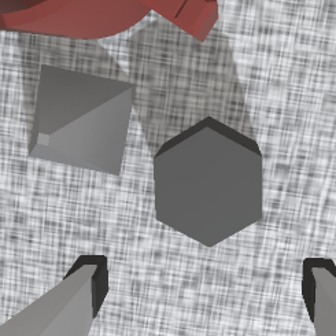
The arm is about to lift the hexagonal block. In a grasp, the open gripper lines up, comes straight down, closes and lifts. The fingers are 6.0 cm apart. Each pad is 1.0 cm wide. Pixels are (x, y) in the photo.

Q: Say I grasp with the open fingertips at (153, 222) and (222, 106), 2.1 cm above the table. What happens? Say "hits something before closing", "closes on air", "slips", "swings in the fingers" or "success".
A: success
